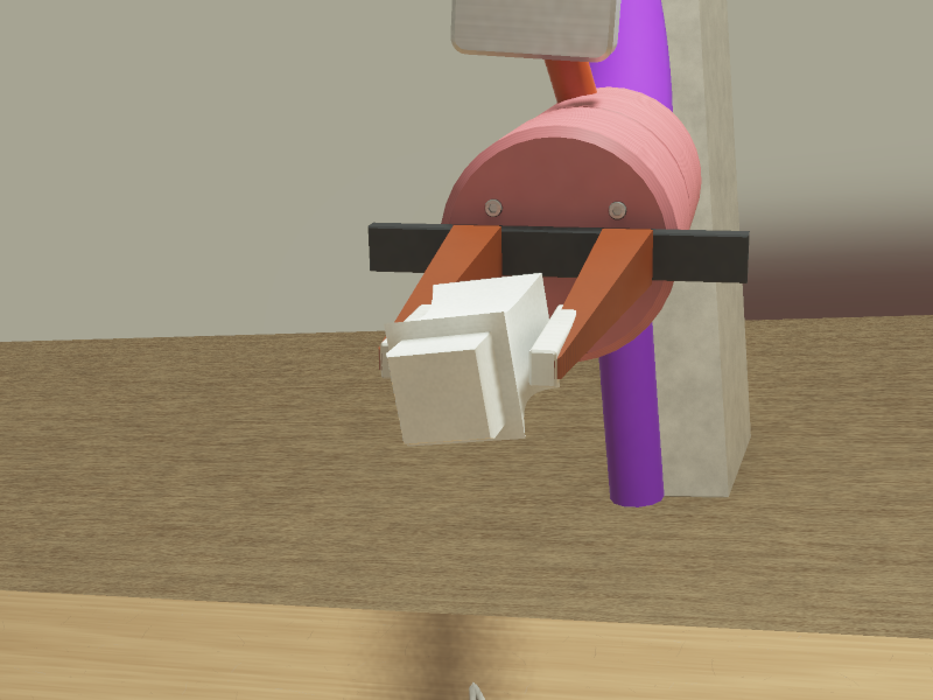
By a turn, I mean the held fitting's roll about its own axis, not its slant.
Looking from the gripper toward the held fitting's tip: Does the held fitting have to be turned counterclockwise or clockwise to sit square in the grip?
counterclockwise
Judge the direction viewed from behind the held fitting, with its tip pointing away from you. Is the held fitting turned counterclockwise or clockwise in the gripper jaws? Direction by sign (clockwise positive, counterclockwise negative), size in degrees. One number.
8.8
